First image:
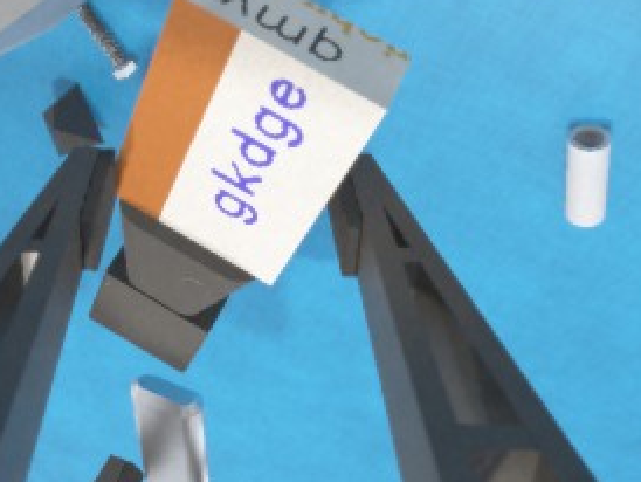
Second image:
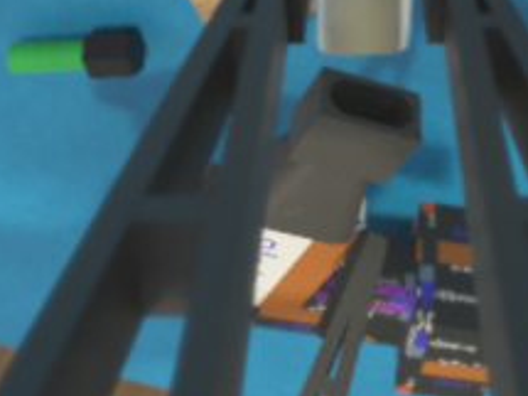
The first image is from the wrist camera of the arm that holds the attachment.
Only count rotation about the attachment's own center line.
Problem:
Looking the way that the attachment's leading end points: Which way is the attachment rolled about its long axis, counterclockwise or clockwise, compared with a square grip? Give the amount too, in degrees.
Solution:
23° clockwise
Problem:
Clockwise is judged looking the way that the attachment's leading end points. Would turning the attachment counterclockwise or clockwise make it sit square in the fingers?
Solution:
Counterclockwise
